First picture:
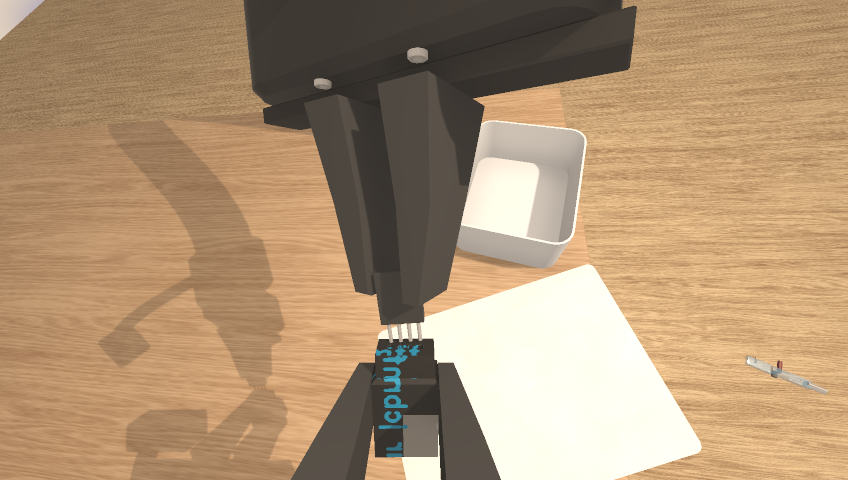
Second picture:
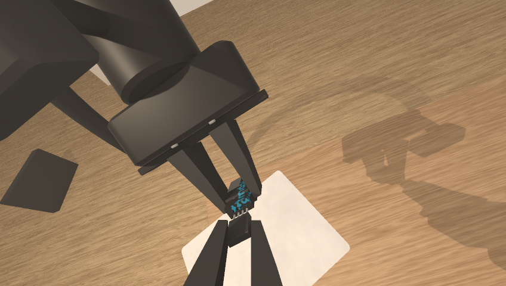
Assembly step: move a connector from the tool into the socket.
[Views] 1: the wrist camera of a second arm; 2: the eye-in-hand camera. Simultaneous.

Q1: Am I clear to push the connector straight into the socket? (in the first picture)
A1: No. Tilt the connector's rear end 5° right, pivoting on its tip. Roll it 3° counterclockwise, as seen from its rear end. Shift the connector 2.4 mm toward the camera. Then slide it straight in.

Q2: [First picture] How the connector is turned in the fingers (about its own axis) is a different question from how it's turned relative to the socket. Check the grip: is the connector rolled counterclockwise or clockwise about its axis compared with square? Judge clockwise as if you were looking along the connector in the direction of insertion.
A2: Counterclockwise

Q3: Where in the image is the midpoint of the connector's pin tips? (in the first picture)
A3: (405, 340)

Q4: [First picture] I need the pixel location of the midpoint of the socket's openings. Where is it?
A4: (405, 346)

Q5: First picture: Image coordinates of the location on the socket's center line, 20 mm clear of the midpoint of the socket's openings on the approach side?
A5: (404, 294)

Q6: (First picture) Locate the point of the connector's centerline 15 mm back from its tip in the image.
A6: (400, 303)

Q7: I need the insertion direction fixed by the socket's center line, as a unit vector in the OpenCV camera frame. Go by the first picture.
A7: [0.00, 0.97, 0.26]

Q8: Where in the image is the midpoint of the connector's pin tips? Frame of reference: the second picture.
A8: (240, 211)

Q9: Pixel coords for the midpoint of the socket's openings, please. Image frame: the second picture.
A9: (238, 208)

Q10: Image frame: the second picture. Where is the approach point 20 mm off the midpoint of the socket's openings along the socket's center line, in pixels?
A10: (235, 228)

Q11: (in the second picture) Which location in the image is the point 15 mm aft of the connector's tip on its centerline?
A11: (239, 225)

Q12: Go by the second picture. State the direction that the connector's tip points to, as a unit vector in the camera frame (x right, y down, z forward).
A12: [-0.03, -0.20, 0.98]

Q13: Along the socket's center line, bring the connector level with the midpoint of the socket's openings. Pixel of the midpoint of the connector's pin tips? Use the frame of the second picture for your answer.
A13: (240, 211)

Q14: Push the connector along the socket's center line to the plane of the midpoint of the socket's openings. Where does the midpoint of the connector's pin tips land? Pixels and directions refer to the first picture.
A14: (405, 342)
